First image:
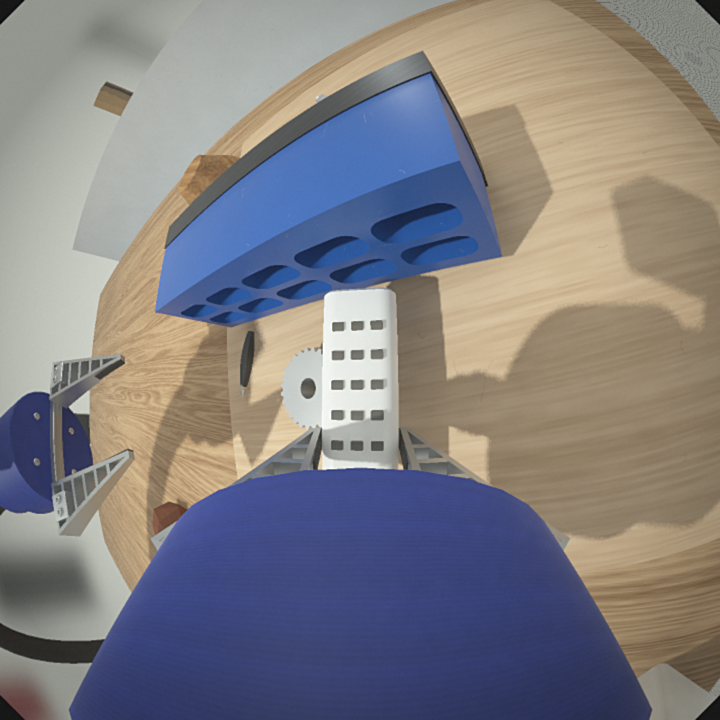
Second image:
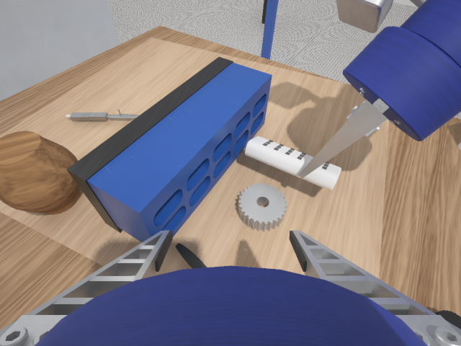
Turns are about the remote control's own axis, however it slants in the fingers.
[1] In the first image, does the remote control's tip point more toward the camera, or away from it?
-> Away
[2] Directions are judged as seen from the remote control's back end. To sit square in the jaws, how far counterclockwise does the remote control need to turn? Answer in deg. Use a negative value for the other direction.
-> -8.7
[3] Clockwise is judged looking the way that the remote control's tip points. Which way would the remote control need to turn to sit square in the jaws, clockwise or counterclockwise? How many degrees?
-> 8.7° clockwise
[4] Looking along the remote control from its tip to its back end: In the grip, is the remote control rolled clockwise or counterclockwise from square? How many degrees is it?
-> 8.7° clockwise
